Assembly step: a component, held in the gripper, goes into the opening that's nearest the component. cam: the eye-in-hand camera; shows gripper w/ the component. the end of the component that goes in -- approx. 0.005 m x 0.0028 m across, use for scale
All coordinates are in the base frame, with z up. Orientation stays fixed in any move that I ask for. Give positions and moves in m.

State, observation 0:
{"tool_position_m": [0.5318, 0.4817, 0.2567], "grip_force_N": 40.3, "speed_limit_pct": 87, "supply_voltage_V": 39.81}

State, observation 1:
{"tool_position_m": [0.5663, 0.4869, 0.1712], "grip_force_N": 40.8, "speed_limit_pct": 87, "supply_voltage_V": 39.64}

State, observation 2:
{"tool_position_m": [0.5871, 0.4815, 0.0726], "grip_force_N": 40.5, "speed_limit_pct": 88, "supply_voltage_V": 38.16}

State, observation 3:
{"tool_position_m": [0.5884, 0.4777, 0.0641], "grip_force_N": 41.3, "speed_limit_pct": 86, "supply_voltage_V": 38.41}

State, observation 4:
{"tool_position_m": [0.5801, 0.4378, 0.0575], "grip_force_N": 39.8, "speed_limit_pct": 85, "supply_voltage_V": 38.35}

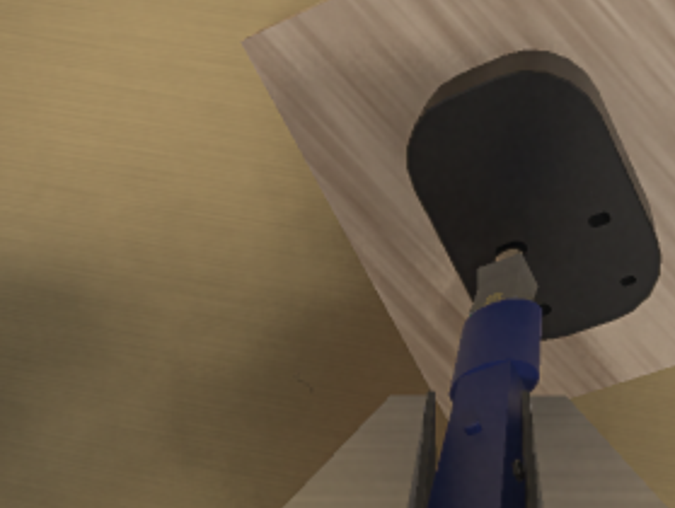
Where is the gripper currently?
[0.5801, 0.4378, 0.0575]

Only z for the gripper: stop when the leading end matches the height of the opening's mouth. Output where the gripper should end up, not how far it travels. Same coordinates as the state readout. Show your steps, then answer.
Now at [0.5801, 0.4378, 0.0575]
Move by [0.0000, 0.0000, -0.0009]
x: 0.5801 + 0.0000 = 0.5801
y: 0.4378 + 0.0000 = 0.4378
z: 0.0575 - 0.0009 = 0.0566
Final answer: [0.5801, 0.4378, 0.0566]

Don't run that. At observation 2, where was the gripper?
[0.5871, 0.4815, 0.0726]
